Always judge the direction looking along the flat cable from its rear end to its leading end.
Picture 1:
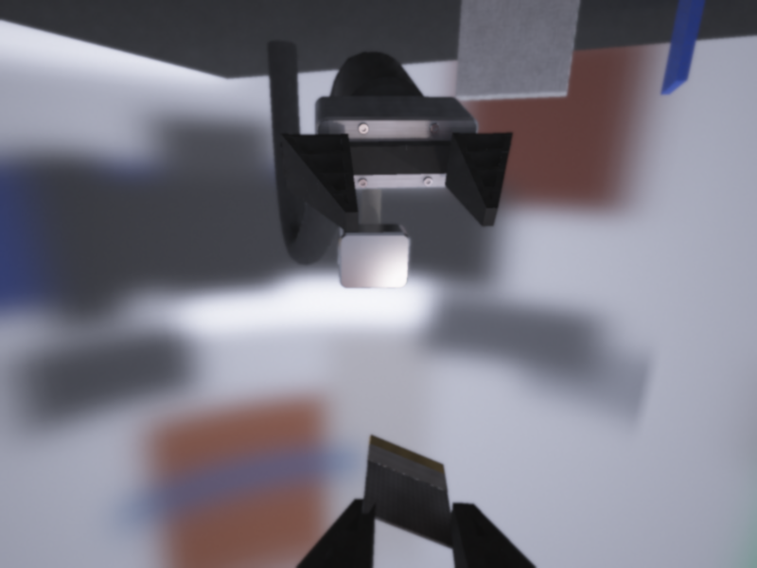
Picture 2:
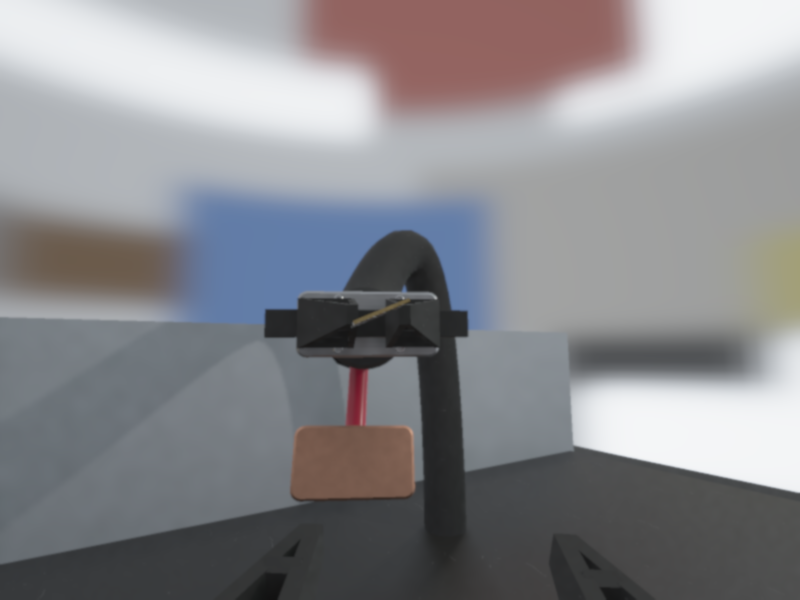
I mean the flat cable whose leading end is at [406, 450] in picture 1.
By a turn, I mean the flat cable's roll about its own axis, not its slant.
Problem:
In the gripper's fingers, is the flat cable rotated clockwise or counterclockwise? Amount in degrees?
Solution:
23° clockwise
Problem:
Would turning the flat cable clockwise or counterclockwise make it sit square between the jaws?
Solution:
Counterclockwise
